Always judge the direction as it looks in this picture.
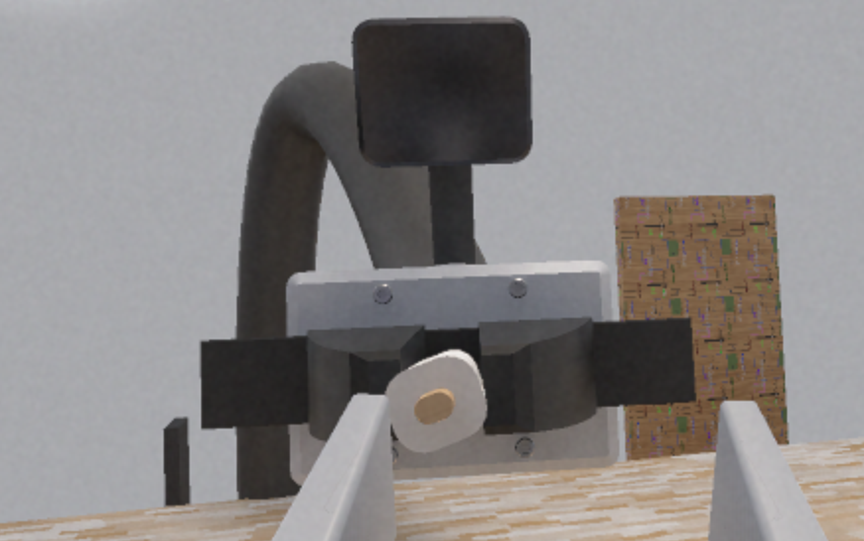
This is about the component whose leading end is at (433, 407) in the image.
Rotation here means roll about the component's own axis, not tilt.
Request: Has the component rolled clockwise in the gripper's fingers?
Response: no
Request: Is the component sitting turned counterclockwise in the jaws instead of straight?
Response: yes
